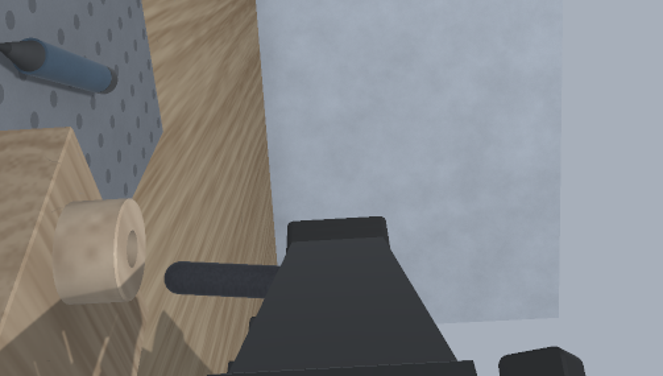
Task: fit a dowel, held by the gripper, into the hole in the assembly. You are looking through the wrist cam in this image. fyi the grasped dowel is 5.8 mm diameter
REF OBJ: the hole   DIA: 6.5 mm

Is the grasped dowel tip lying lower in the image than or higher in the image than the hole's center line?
lower
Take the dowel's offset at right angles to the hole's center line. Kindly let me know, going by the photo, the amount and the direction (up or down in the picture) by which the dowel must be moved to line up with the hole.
Up, 5.2 mm
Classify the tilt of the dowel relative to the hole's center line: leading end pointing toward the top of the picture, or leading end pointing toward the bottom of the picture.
up
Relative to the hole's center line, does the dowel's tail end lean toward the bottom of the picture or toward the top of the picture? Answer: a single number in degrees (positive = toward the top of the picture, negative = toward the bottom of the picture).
-5
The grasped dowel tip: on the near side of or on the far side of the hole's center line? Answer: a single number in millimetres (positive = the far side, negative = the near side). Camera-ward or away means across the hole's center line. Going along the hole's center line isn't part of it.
4.6
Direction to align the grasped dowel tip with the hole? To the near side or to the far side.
near side
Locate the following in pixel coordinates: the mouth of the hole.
(132, 248)
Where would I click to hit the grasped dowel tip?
(165, 276)
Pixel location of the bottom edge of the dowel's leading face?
(164, 284)
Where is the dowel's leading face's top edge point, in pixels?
(165, 269)
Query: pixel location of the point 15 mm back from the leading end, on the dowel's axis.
(246, 280)
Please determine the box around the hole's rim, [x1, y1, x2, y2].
[126, 230, 137, 267]
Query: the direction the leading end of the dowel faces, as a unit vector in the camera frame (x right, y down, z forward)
[-1.00, -0.02, 0.09]
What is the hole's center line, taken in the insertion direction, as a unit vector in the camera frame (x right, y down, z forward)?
[-1.00, 0.06, 0.02]
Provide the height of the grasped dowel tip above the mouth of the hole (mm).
4.7 mm
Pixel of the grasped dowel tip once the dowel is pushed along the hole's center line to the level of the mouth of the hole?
(139, 278)
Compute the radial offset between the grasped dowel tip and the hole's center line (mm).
6.9 mm
